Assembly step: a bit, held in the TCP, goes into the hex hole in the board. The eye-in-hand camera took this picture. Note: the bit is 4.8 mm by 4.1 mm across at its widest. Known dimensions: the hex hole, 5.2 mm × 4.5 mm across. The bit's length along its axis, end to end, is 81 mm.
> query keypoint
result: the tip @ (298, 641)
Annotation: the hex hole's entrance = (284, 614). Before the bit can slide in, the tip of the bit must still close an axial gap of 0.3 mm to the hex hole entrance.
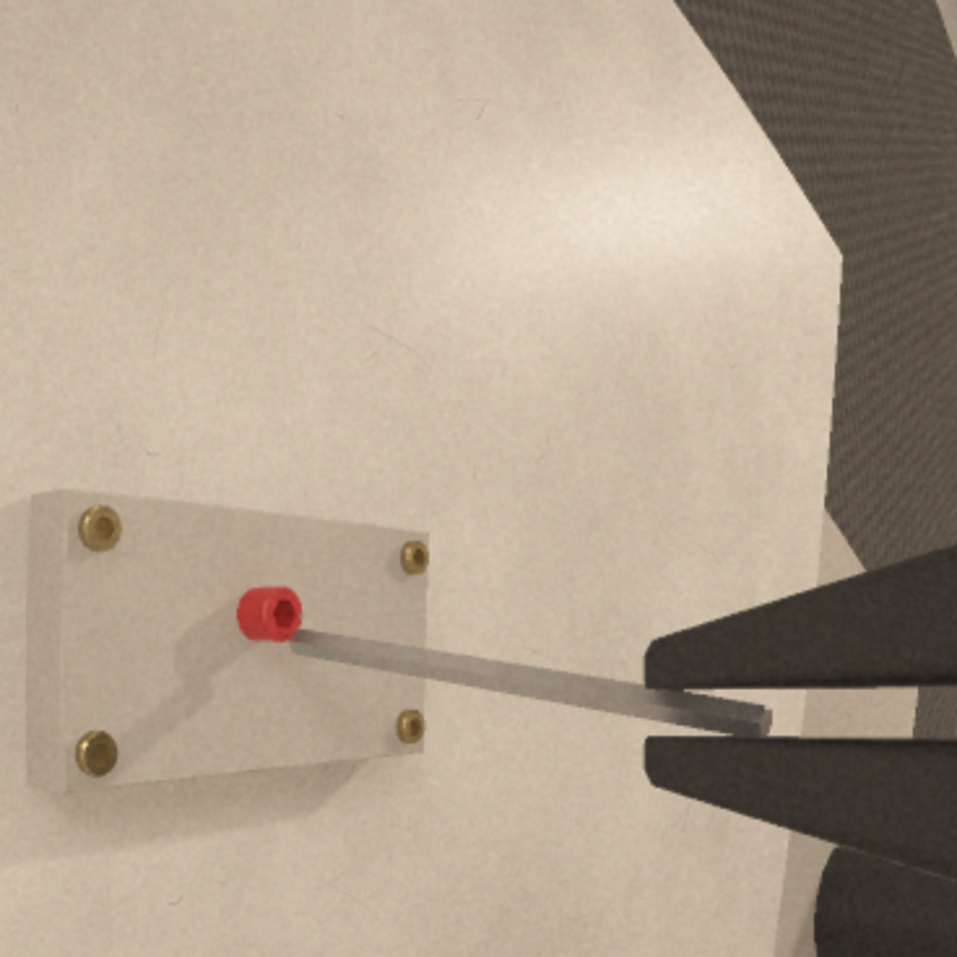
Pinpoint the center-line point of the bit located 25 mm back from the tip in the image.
(412, 661)
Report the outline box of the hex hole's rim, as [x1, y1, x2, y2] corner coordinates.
[273, 599, 295, 628]
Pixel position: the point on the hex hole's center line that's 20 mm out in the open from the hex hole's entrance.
(375, 614)
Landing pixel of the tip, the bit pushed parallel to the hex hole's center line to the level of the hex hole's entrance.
(297, 641)
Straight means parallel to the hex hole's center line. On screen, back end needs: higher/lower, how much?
Higher, 6°
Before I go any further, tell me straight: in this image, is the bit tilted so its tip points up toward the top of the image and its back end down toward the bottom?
Yes
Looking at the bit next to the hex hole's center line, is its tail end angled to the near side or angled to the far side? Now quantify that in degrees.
0°
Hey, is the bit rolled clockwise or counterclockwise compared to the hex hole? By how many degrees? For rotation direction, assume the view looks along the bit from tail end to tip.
Can't tell exactly from this view: somewhere between 19° clockwise and 9° counterclockwise. A closer look or another angle would help.
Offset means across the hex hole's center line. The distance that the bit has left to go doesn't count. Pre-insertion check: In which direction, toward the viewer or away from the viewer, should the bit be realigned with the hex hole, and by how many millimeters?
Toward the viewer, 3 mm
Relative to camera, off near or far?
Far
